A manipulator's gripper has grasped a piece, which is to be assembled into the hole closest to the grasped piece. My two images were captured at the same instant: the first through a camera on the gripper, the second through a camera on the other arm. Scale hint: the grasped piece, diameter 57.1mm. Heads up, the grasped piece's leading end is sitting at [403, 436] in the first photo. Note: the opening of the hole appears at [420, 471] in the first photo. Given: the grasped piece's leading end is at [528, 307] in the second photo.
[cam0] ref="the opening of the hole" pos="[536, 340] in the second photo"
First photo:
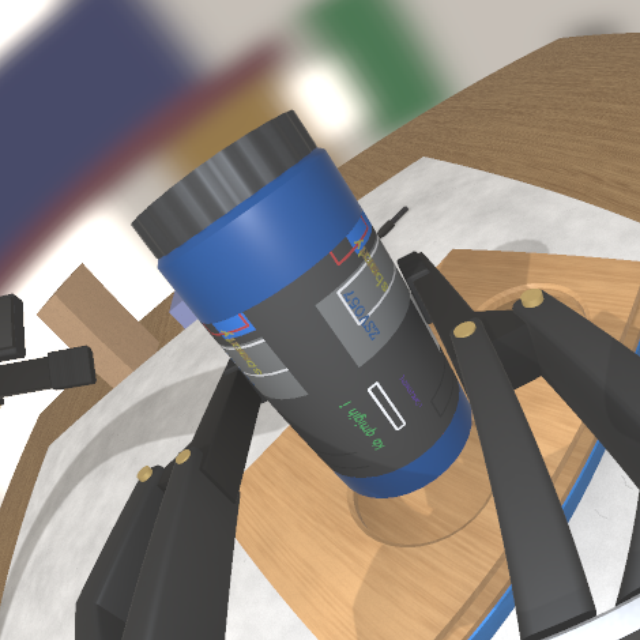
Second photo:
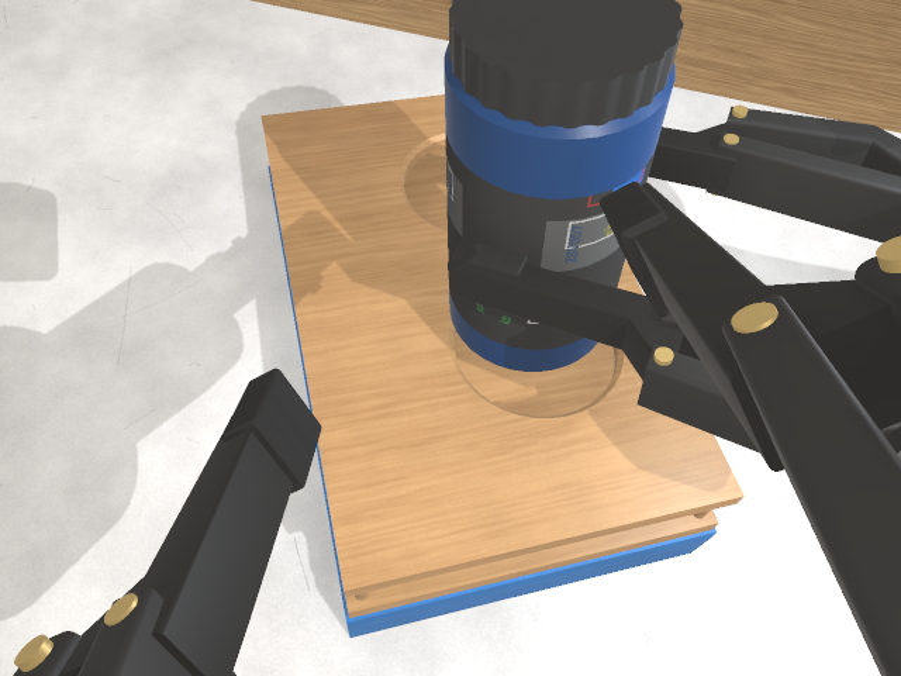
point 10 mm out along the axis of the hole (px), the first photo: [411, 458]
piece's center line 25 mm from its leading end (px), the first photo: [373, 394]
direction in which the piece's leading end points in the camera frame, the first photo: [0.52, 0.74, 0.43]
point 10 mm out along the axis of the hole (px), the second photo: [540, 325]
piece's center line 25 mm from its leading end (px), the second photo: [533, 263]
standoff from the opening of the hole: 16.7 mm
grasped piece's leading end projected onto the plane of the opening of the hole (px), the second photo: [522, 334]
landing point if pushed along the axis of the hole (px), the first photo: [418, 459]
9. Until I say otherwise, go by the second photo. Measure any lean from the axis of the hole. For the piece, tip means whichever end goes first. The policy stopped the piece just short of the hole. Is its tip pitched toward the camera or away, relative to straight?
Its tip is pitched away from the camera.
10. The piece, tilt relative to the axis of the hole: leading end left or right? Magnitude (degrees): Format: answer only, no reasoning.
3.6° right
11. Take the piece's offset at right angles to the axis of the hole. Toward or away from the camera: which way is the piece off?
Away from the camera
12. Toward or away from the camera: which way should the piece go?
Toward the camera
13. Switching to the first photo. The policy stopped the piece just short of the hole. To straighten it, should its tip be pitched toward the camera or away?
Its tip should be pitched away from the camera.
